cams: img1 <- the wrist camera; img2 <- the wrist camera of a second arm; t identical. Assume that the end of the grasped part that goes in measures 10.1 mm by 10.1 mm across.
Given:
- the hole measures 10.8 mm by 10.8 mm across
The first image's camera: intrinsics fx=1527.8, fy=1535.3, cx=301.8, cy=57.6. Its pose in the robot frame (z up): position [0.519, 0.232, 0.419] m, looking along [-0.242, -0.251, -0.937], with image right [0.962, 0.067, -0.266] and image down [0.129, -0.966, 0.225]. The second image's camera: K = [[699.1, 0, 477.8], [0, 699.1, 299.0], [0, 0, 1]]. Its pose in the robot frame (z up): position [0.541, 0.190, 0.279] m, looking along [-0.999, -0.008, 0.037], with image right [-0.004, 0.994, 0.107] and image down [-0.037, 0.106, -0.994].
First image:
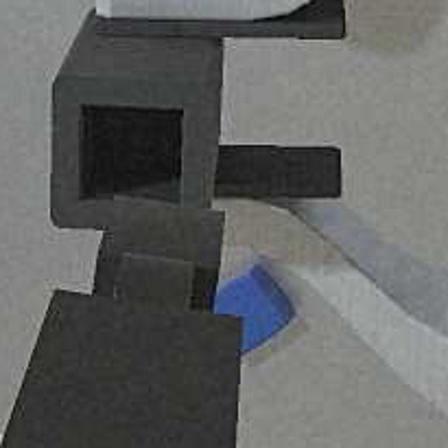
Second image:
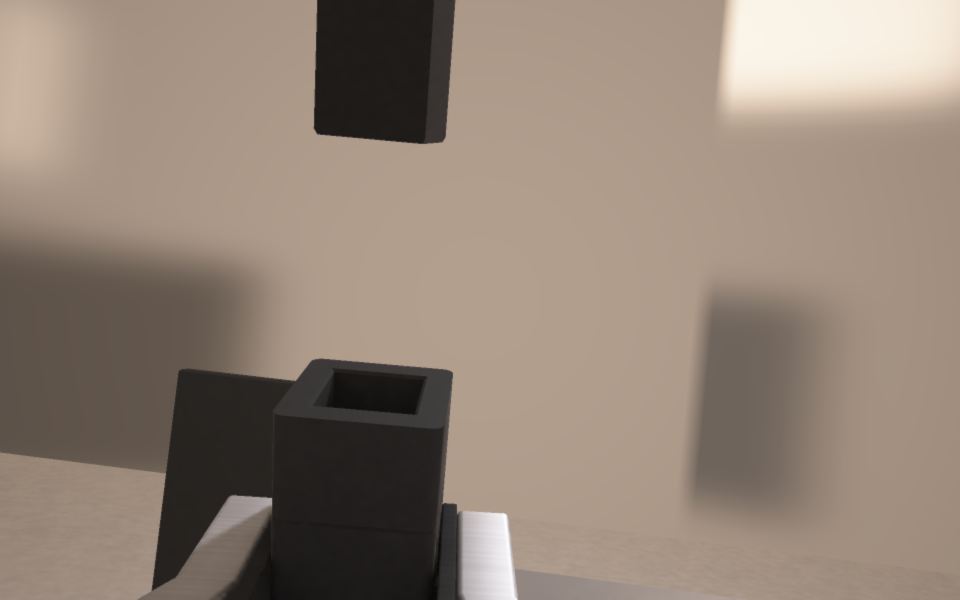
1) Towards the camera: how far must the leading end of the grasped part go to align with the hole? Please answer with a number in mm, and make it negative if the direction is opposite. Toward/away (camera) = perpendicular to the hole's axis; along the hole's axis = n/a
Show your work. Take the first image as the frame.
The first image: tip at [162, 252], hole at [131, 156]
The second image: tip at [383, 138], hole at [371, 389]
Let g be the gap along the axis, d the offset away from the first image's camera, and s the offset to the right in the first image
s ≈ 5.2 mm
In the first image it looks 7.6 mm out along the axis: 0.34 g + 0.94 d - 0.04 s = 7.6
In the second image it looks 23.7 mm out along the axis: 0.93 g + 0.13 d - 0.35 s = 23.7
Solving: g = 27.7 mm, d = -1.7 mm
Answer: -1.7
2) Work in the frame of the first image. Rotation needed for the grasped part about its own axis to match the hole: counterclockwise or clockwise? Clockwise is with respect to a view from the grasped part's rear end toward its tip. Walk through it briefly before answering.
Across its tip, its midline runs from [110, 244] to [214, 260]
Matched to the hole, that would run from [110, 249] to [215, 254]
So it's rolled about 6° clockwise
Answer: counterclockwise
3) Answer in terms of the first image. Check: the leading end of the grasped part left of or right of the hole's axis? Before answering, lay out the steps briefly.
Tip at [162, 252], hole at [131, 156]
Gap along the axis ≈ 27.7 mm
Pushed straight in, it lands at [182, 152]
Its miss has a component of 48.1 px right
Scale that way ≈ 9.22 px/mm
Offset = 48.1 / 9.22 = 5.2 mm
Answer: right
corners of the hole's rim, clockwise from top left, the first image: [82, 106], [183, 111], [179, 205], [81, 200]
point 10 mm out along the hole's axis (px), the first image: [122, 188]
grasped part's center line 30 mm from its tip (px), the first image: [131, 415]
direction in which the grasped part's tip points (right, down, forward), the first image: [-0.01, -0.27, 0.96]
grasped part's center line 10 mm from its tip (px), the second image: [389, 26]
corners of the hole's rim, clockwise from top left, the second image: [334, 369], [424, 377], [414, 413], [311, 404]
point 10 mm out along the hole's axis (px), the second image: [376, 303]
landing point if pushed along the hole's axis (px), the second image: [370, 409]
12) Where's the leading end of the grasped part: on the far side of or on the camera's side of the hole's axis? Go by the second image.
camera's side
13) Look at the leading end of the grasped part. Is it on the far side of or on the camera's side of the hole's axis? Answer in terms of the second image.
camera's side
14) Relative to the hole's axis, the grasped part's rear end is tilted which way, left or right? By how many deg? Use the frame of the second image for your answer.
0°
